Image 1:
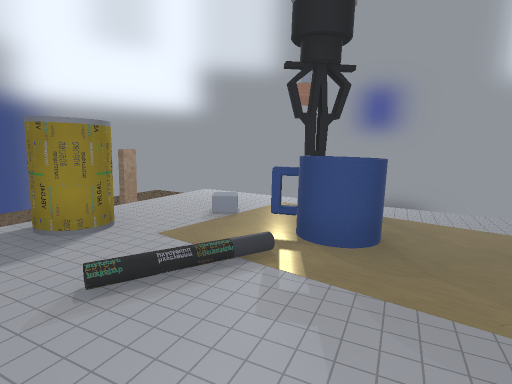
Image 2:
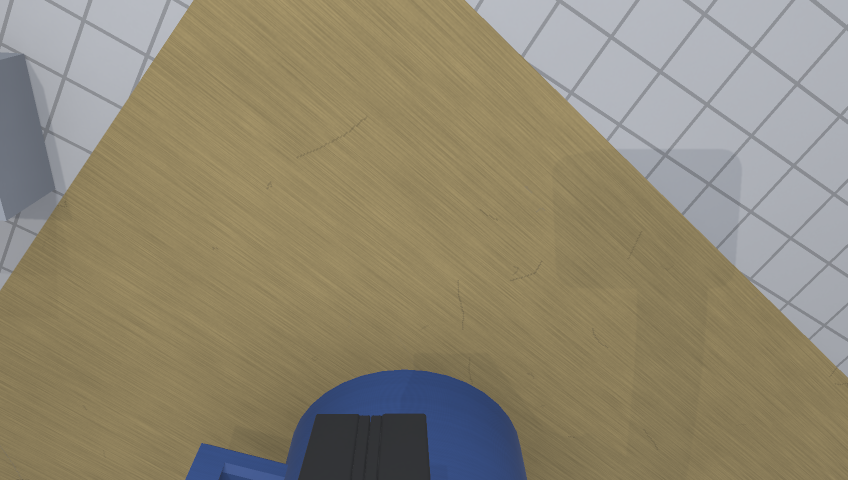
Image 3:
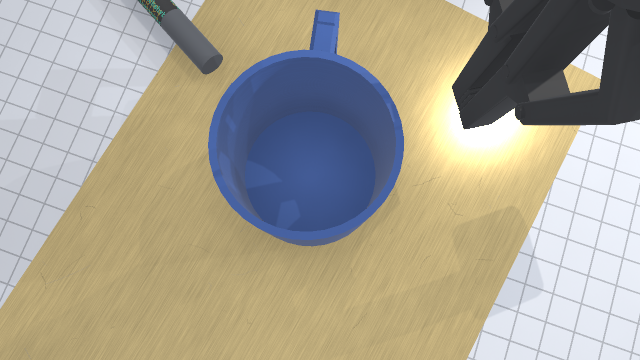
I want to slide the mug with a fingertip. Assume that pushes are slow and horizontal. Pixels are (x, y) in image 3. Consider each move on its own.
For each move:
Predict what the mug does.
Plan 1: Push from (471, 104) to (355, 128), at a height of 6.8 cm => It slides along with almost no turn.
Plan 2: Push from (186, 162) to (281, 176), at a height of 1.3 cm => It slides, and turns counterclockwise by about 15° (seen from above).
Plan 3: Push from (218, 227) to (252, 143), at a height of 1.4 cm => It slides, and turns clockwise by about 30° (seen from above).
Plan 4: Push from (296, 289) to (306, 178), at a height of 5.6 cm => It slides along with almost no turn.
